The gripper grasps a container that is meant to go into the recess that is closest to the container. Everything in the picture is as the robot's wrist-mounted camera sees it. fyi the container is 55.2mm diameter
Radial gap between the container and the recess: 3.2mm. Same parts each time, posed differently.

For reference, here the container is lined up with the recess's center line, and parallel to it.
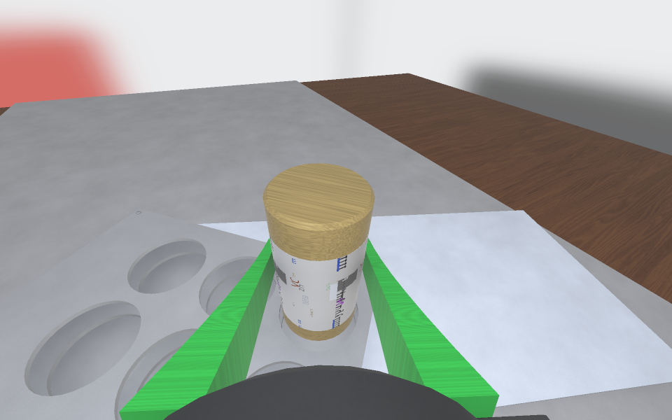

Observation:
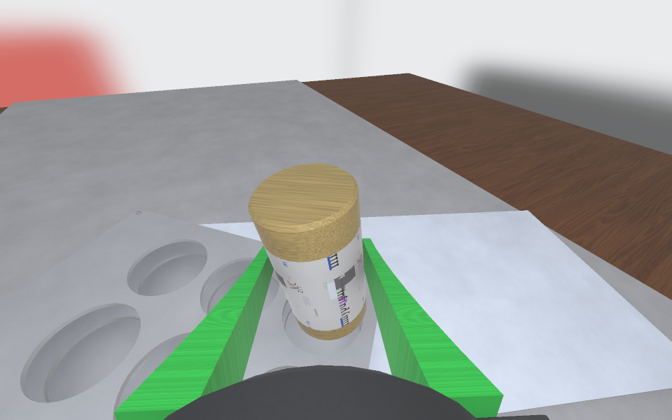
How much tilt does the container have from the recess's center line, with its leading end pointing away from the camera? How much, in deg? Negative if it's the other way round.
0.5
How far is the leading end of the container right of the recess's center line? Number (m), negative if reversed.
0.0054
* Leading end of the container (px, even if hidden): (330, 304)
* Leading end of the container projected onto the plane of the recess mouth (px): (330, 307)

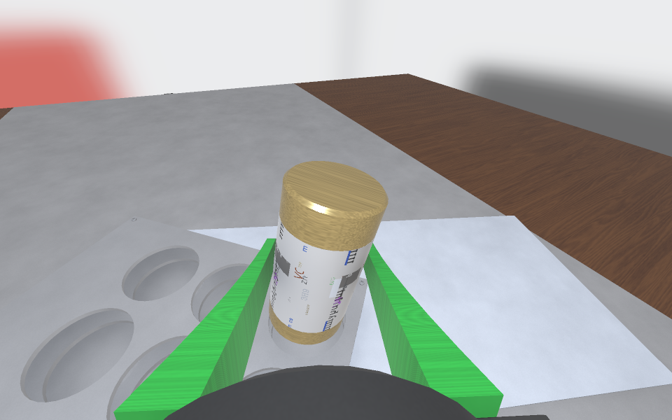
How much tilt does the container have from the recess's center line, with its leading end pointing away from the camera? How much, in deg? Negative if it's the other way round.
-4.4
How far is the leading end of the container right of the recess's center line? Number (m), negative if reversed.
-0.0004
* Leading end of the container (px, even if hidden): (306, 309)
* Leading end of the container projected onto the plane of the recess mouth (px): (307, 321)

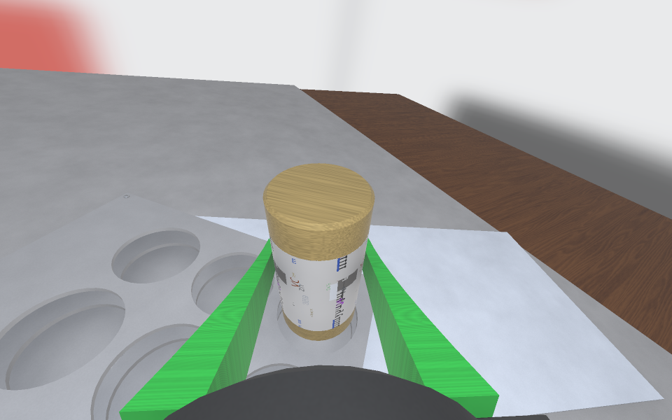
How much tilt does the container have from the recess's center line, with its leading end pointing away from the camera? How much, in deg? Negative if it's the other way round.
3.3
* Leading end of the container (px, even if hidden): (319, 304)
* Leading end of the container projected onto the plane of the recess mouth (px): (318, 307)

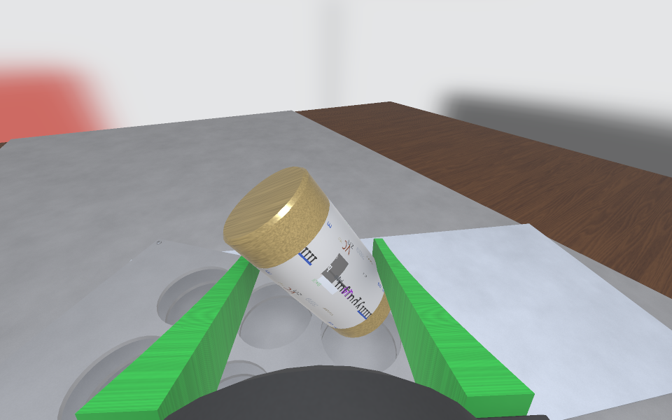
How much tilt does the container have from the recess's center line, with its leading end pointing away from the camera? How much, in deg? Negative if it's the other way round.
12.1
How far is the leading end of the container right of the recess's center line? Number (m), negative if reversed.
-0.0041
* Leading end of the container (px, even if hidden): (359, 300)
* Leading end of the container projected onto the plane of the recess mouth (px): (357, 320)

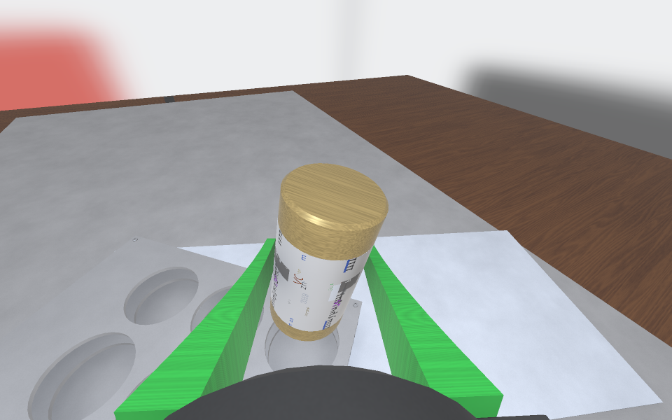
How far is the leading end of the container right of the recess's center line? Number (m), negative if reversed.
0.0055
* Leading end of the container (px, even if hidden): (307, 305)
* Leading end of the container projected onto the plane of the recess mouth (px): (308, 330)

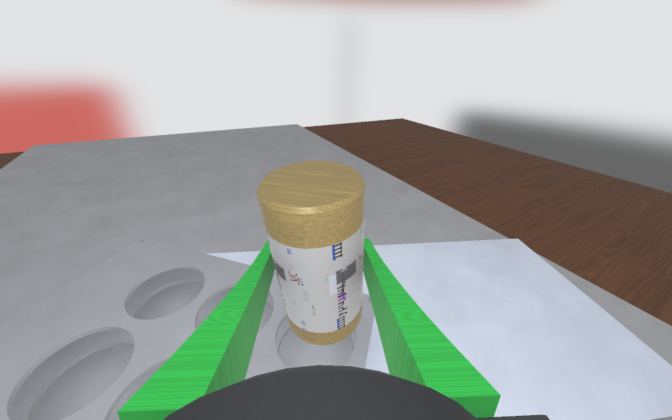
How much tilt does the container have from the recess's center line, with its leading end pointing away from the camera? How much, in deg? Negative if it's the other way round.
2.7
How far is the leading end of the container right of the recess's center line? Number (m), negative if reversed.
0.0065
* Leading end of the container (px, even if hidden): (324, 309)
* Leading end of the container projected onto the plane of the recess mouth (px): (324, 327)

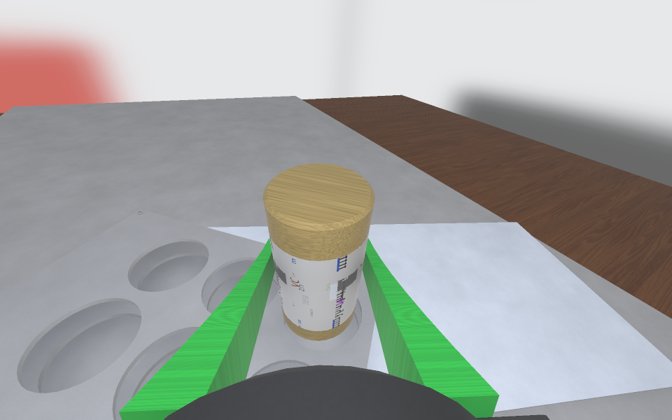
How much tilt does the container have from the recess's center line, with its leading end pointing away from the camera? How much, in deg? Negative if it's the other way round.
3.7
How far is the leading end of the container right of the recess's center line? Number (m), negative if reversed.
-0.0034
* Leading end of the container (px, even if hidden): (319, 304)
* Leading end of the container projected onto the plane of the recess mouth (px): (318, 309)
